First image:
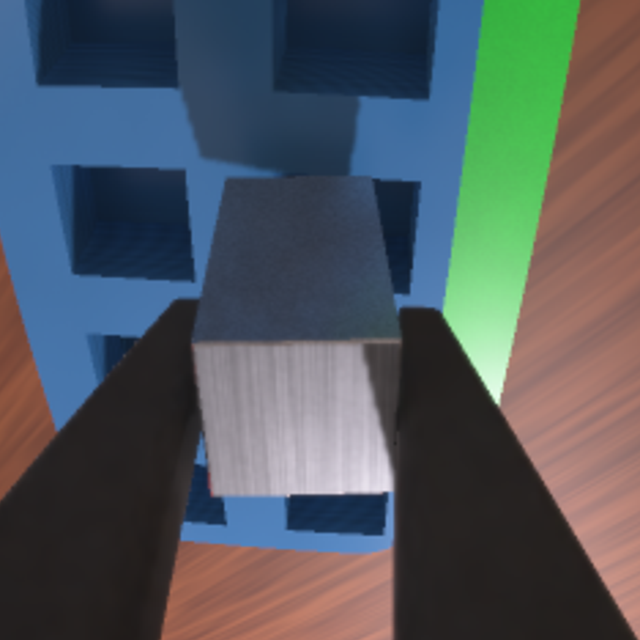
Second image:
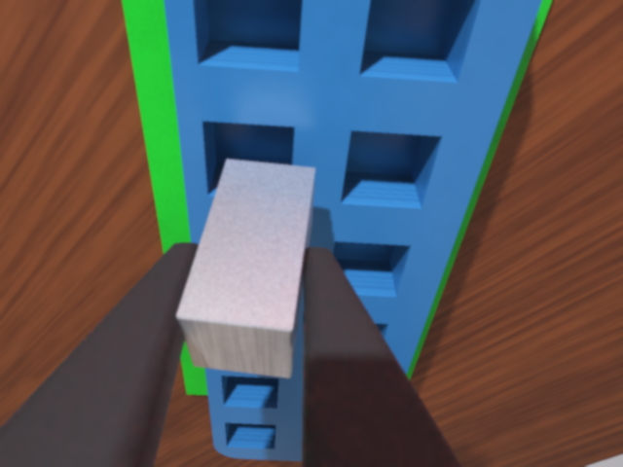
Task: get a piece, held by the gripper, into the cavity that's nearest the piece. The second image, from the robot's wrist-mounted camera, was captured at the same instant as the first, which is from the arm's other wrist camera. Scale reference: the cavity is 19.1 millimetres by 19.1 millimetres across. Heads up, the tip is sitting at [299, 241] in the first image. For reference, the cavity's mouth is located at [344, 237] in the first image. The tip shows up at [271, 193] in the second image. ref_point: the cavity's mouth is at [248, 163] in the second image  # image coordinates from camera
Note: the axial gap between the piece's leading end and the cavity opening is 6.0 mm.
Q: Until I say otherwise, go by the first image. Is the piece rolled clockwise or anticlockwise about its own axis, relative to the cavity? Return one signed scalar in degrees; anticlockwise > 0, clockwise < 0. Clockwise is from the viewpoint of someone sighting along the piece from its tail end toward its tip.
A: 2

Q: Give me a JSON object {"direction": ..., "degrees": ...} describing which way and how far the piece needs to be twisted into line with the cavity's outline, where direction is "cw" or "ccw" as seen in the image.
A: {"direction": "cw", "degrees": 2}

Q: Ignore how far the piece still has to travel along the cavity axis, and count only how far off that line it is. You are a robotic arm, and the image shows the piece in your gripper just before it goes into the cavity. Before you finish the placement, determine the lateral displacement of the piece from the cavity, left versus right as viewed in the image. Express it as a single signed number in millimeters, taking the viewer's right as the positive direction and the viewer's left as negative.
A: -5.8 mm

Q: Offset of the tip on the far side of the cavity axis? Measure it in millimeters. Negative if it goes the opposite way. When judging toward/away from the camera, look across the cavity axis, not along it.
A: -3.0

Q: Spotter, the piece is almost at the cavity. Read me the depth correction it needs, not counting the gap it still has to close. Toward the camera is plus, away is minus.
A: -3.0 mm

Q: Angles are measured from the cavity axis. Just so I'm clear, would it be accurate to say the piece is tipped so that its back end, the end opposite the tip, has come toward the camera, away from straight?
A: Yes

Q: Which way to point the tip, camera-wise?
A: Toward the camera.

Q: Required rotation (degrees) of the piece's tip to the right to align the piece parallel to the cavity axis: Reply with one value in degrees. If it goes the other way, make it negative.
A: 4

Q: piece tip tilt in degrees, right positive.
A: -4
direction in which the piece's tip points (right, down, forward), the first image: [-0.09, -0.49, 0.87]
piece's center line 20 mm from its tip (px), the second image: [255, 269]
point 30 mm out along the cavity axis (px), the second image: [232, 257]
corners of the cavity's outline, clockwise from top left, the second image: [202, 120], [294, 126], [290, 200], [207, 195]
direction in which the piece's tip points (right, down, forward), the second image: [0.12, -0.76, 0.64]
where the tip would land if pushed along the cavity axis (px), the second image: [273, 177]
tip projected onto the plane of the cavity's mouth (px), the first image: [304, 213]

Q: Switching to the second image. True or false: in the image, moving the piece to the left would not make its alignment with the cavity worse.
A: True

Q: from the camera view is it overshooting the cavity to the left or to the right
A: to the right

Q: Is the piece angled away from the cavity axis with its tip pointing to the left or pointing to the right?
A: right

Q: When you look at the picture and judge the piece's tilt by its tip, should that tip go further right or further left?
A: The tip should go further left.
